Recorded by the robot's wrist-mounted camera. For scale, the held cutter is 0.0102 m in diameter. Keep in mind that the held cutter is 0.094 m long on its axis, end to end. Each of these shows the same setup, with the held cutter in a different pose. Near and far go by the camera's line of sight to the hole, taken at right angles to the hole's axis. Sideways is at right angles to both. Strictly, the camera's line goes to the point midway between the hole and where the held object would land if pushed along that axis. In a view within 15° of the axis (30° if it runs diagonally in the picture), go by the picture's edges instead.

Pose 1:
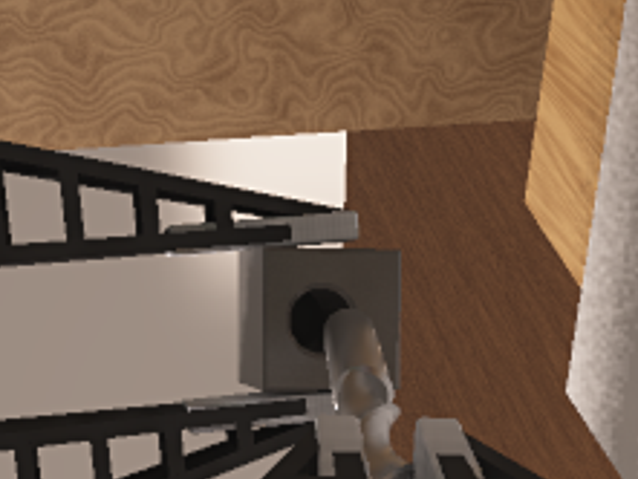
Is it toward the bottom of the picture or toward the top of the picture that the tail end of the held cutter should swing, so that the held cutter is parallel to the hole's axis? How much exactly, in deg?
up, 14 degrees
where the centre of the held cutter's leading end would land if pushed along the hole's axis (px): (342, 331)

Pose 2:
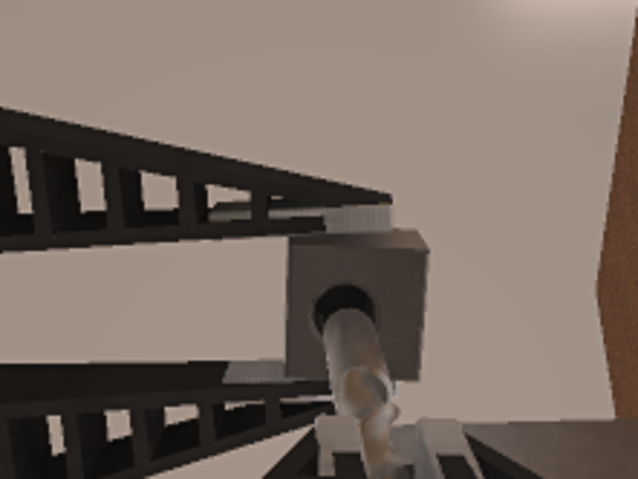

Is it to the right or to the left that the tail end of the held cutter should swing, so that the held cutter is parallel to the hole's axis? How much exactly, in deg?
0 degrees
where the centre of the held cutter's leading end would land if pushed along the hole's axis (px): (344, 316)

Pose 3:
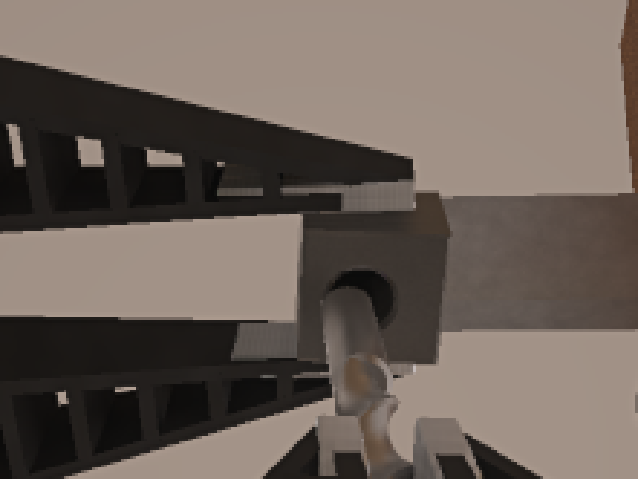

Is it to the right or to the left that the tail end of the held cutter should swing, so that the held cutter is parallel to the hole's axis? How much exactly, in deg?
left, 2 degrees
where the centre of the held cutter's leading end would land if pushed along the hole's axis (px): (346, 304)

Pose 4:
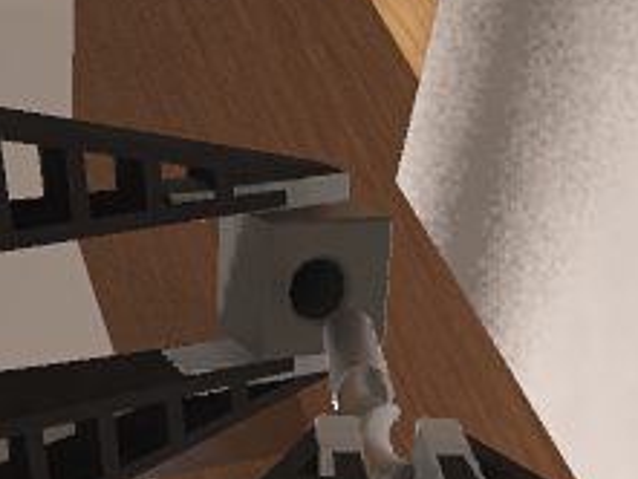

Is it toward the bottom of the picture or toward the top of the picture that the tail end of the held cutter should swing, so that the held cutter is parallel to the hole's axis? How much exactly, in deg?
up, 11 degrees
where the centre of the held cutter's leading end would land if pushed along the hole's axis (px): (319, 315)

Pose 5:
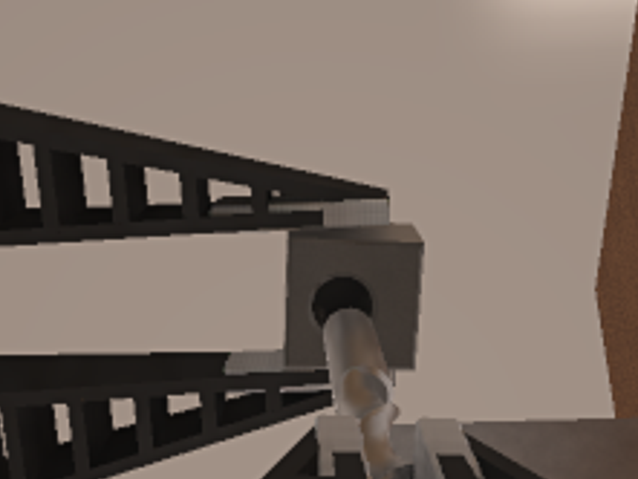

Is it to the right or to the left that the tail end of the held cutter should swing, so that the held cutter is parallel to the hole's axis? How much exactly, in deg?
0 degrees
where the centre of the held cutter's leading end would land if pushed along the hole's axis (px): (342, 306)
